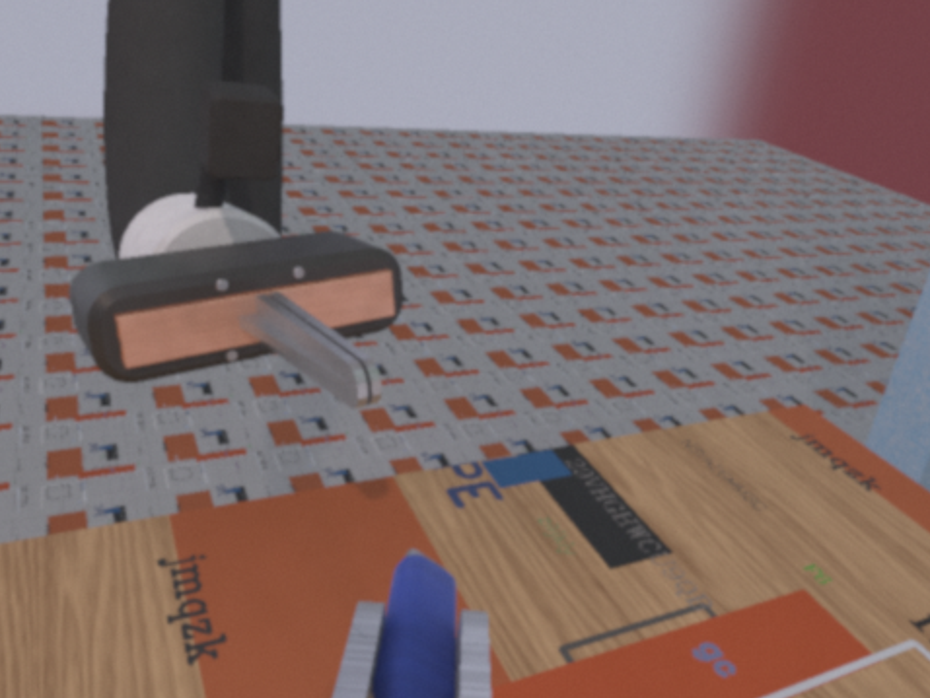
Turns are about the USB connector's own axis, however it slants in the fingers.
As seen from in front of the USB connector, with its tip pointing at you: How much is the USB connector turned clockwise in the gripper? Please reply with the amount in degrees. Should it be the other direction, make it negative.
-29
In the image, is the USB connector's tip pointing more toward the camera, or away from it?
Away
